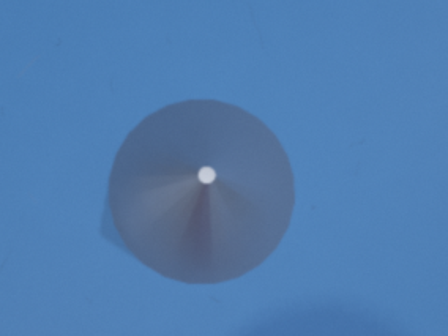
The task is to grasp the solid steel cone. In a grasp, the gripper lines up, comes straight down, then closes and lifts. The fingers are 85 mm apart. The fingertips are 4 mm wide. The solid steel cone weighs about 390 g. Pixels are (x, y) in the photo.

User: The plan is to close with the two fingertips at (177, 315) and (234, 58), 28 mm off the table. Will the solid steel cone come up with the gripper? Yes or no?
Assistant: No
